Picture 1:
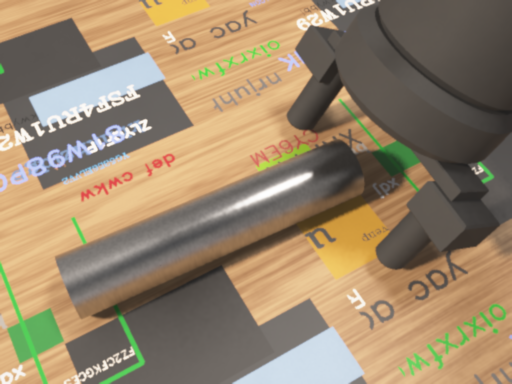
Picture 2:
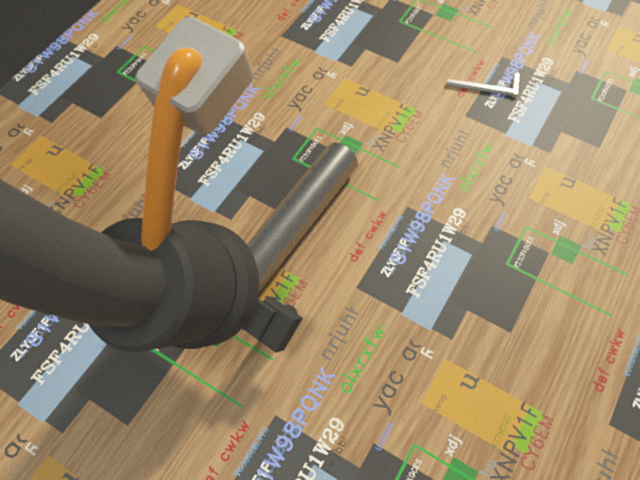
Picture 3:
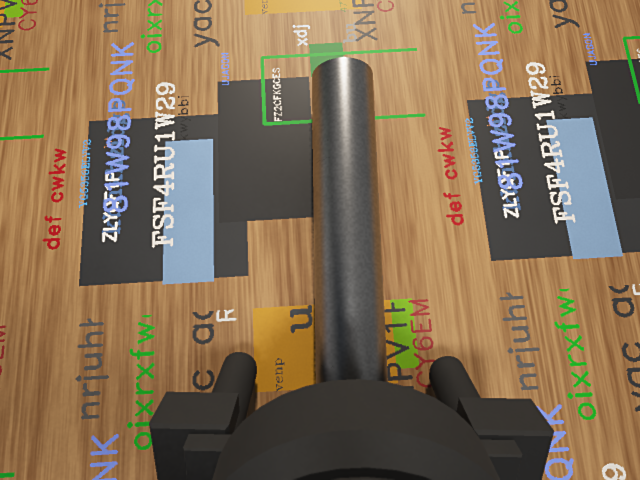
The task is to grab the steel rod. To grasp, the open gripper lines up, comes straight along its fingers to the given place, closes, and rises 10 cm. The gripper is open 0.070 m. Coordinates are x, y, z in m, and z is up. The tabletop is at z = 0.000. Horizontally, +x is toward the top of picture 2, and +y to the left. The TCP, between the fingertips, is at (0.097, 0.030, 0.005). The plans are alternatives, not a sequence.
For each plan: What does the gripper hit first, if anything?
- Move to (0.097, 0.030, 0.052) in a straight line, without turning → Nothing
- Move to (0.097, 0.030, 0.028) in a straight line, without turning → Nothing
